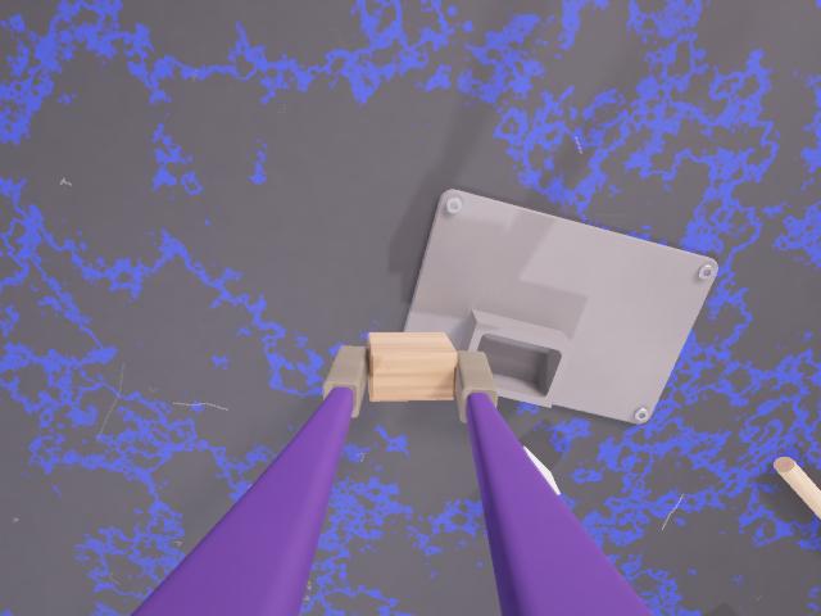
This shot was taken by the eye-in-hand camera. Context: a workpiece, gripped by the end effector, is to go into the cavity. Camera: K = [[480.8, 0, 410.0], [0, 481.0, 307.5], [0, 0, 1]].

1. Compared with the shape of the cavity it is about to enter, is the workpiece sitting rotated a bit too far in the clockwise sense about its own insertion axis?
No
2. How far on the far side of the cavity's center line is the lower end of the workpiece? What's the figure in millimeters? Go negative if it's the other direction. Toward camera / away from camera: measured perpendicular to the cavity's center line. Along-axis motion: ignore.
-16.9
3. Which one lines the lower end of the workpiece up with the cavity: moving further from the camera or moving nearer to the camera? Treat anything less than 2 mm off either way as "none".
further
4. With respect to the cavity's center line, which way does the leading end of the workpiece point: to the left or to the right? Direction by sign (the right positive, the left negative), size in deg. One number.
-7
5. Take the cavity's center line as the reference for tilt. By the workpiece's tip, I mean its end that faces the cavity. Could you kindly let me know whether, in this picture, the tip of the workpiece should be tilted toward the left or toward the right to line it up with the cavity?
The tip should be tilted toward the right.
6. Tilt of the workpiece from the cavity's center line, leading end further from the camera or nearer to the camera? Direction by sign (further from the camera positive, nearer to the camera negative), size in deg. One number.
1
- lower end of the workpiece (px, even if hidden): (405, 353)
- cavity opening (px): (515, 366)
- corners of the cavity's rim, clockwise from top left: (482, 331), (563, 351), (545, 398), (467, 380)
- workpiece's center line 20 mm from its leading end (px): (412, 374)
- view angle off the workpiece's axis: 21 degrees
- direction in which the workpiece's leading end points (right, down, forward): [-0.12, -0.25, 0.96]
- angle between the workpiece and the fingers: 8 degrees
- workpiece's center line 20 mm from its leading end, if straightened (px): (406, 378)
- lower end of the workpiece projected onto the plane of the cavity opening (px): (405, 351)
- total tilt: 7 degrees
